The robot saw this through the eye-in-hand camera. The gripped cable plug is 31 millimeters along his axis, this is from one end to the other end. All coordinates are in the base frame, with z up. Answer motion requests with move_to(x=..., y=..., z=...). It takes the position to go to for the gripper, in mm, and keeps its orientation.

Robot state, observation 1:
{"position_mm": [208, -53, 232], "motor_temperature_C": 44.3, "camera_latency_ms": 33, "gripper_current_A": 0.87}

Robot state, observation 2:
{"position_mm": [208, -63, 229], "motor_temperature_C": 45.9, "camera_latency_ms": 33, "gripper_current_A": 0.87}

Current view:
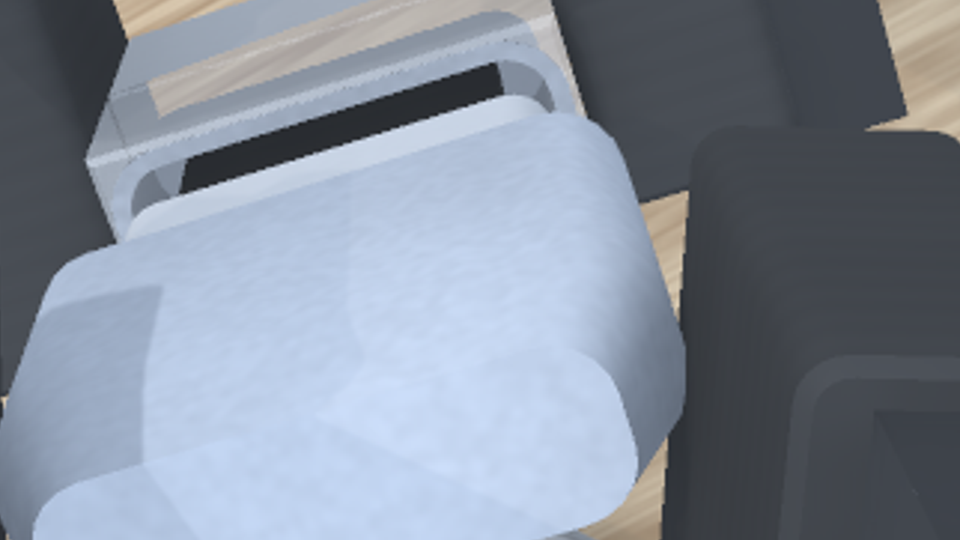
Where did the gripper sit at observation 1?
[208, -53, 232]
